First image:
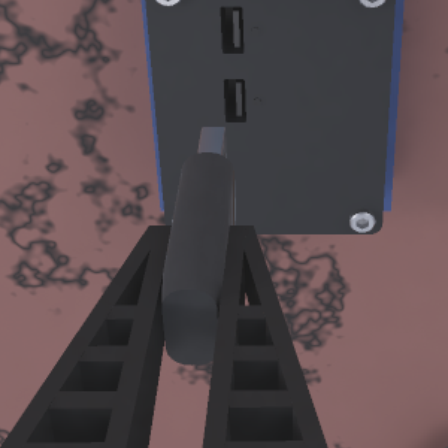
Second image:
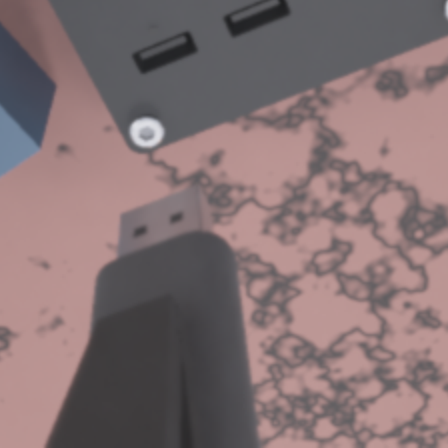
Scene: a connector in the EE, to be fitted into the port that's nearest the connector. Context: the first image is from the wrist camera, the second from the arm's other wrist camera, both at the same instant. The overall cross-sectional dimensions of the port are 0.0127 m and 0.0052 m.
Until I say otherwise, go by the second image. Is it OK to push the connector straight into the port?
Yes. It's lined up and straight, so guide it straight in.
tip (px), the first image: [214, 152]
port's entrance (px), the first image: [232, 30]
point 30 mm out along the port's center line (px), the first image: [222, 99]
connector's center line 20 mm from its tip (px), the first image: [205, 219]
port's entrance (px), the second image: [164, 52]
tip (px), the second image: [165, 210]
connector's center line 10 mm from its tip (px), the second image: [165, 259]
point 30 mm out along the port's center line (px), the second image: [165, 135]
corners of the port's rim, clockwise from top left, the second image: [130, 54], [189, 30], [199, 51], [141, 75]
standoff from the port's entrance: 49.1 mm
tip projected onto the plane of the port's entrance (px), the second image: [164, 53]
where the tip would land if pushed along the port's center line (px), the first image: [232, 29]
